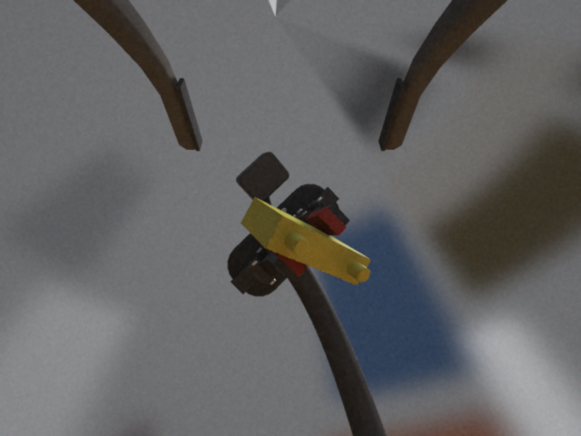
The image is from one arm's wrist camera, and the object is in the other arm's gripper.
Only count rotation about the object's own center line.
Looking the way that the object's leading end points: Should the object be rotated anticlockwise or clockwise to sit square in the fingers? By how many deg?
Anticlockwise, 20°
